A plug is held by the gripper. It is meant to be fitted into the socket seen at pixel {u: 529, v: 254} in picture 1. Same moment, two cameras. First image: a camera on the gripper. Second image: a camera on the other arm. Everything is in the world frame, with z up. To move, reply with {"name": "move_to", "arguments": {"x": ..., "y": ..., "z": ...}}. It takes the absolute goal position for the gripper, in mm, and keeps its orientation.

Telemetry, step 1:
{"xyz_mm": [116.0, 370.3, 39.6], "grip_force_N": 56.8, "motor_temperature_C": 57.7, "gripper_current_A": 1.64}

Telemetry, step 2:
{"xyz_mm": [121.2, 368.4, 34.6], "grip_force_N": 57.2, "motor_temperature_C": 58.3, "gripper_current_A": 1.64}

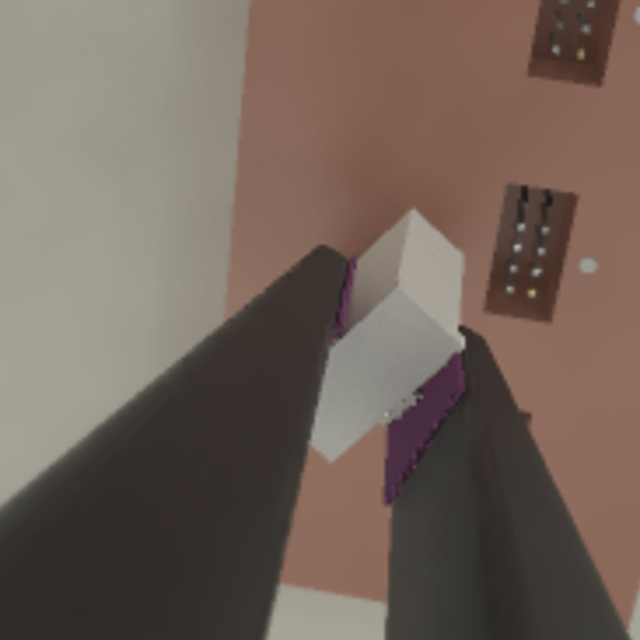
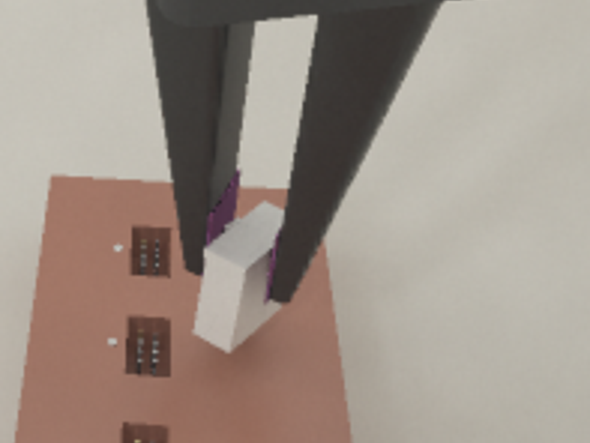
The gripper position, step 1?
[116.0, 370.3, 39.6]
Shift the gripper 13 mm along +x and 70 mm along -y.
{"name": "move_to", "arguments": {"x": 134.2, "y": 298.4, "z": 34.6}}
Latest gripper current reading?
1.64 A
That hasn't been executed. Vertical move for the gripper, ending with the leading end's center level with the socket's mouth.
{"name": "move_to", "arguments": {"x": 121.2, "y": 368.4, "z": 29.6}}
